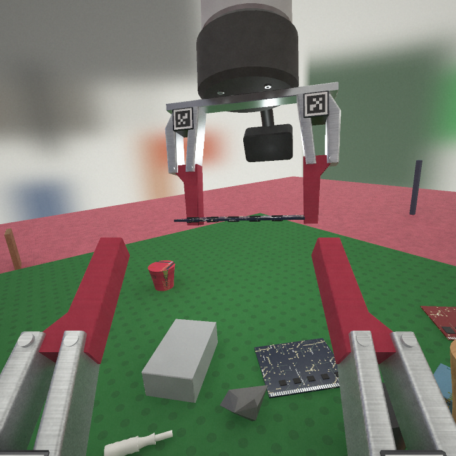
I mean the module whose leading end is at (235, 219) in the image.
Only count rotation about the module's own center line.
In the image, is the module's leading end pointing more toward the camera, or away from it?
toward
